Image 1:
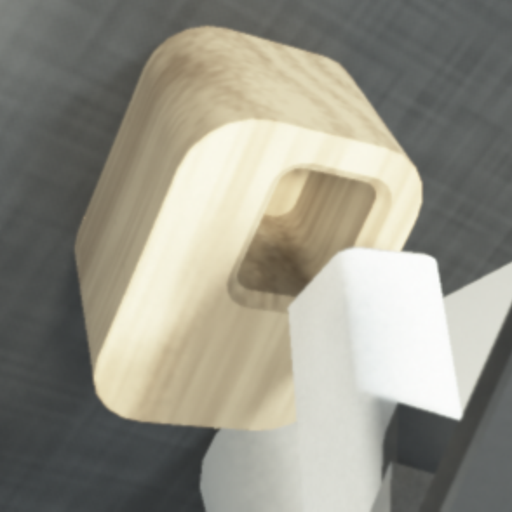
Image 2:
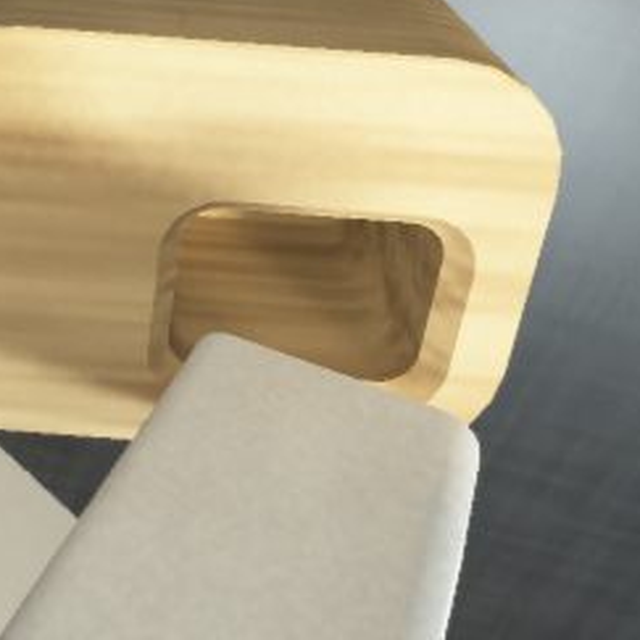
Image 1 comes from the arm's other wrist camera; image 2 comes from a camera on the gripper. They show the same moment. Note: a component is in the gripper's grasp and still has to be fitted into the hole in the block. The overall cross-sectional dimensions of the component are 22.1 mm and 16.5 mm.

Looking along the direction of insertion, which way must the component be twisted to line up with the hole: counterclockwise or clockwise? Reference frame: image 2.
clockwise
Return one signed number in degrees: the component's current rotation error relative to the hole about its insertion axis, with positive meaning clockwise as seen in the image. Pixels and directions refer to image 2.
-5
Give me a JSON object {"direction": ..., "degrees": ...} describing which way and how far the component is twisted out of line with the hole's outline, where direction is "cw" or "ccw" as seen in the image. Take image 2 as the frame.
{"direction": "ccw", "degrees": 5}
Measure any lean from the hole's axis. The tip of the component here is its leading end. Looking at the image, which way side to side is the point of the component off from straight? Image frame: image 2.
Right
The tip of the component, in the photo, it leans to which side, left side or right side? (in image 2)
right
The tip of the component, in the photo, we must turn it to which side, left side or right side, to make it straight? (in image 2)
left
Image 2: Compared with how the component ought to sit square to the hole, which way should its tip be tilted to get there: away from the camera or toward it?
Toward it
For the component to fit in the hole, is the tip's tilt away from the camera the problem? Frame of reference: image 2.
Yes
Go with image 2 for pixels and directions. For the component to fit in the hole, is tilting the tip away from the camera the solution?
No
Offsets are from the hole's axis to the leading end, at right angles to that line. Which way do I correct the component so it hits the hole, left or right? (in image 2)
right
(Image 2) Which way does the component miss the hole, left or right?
left
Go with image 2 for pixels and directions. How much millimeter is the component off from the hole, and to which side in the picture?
1.7 mm to the left
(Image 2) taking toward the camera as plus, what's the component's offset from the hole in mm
-5.2 mm
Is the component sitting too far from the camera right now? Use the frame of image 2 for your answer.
Yes
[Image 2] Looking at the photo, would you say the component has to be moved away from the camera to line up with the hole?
No
